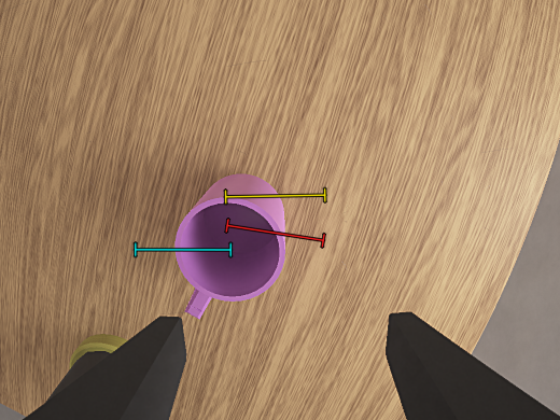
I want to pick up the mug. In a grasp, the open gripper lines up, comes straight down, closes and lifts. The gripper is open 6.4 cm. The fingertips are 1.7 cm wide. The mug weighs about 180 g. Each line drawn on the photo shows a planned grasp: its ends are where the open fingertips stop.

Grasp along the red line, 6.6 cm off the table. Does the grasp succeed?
Yes.
